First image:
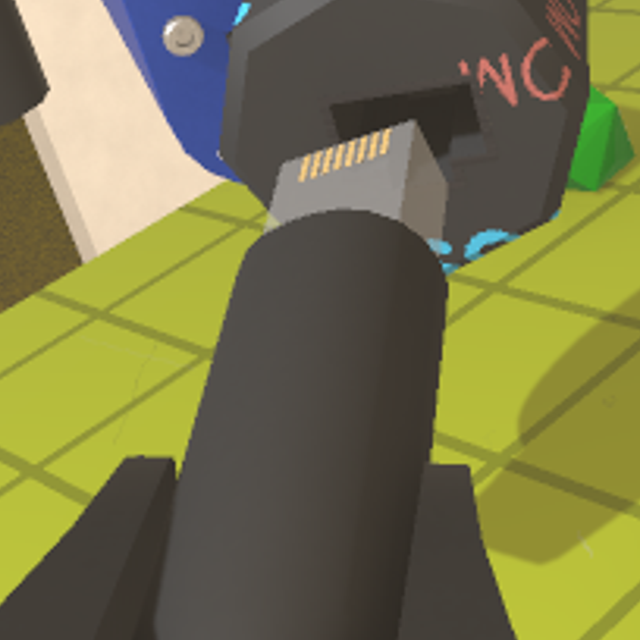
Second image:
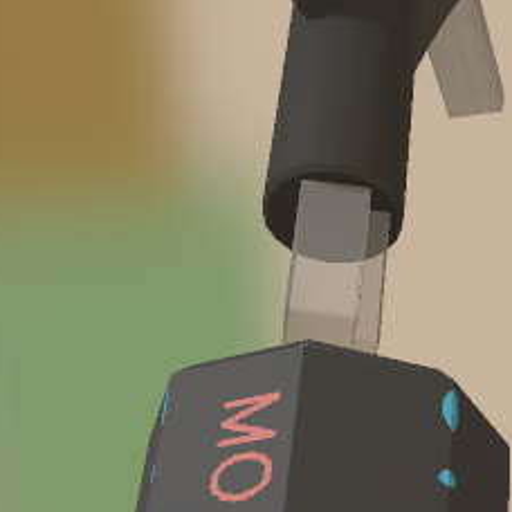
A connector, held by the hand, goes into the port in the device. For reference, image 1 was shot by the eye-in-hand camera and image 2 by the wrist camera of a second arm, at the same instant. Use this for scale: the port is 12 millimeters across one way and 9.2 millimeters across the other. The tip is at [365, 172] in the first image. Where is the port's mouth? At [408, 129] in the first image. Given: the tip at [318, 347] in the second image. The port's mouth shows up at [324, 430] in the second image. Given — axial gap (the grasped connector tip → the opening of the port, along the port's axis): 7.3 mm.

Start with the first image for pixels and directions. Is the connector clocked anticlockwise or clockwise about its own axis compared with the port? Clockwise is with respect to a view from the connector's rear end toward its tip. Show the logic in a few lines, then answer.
Across its tip, its midline runs from [301, 193] to [431, 150]
Matched to the port, that would run from [296, 182] to [436, 161]
So it's rolled about 11° anticlockwise
Answer: Anticlockwise

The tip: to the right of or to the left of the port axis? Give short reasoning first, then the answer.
Tip at [365, 172], port at [408, 129]
Gap along the axis ≈ 7.3 mm
Pushed straight in, it lands at [375, 124]
Its miss has a component of 33.7 px to the left
Scale that way ≈ 11.94 px/mm
Offset = 33.7 / 11.94 = 2.8 mm
Answer: Left
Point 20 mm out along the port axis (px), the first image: [385, 272]
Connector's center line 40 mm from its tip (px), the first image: [293, 540]
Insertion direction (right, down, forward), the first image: [0.05, -0.57, 0.82]
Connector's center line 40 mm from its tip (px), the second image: [353, 40]
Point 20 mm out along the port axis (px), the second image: [343, 255]
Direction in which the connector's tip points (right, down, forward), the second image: [-0.04, 0.86, -0.50]
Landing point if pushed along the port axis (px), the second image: [310, 416]
